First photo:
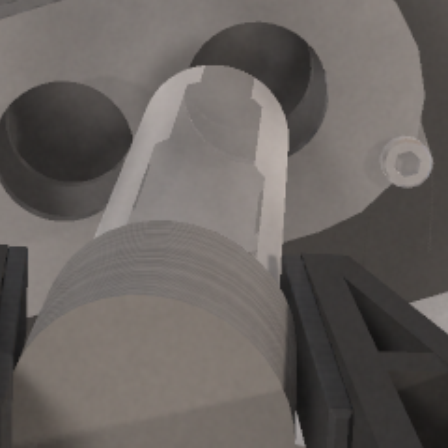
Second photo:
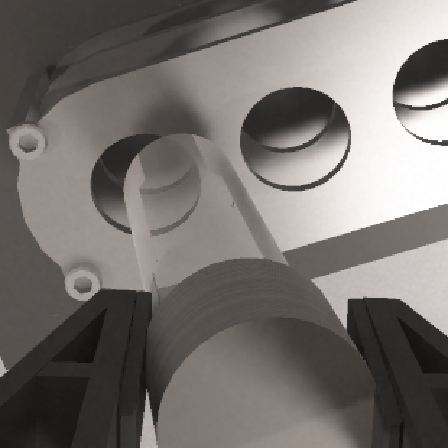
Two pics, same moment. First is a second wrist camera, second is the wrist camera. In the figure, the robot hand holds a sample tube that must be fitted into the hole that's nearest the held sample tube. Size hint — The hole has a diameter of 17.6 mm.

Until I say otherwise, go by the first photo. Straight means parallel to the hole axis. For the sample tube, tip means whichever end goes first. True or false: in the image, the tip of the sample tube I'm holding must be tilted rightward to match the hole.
False
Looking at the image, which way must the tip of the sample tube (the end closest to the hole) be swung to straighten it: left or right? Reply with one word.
left
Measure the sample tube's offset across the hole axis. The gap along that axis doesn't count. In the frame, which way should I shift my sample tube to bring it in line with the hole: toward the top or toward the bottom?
top
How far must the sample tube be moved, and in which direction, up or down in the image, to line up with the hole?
3.3 mm up
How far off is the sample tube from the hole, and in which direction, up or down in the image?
3.3 mm down
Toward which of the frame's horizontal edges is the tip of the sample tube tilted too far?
Toward the top edge
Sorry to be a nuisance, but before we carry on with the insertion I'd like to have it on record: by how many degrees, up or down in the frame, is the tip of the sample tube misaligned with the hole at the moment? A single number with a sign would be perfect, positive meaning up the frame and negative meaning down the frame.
+5°
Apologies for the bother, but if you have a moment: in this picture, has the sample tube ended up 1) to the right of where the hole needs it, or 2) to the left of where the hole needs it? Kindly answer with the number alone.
2
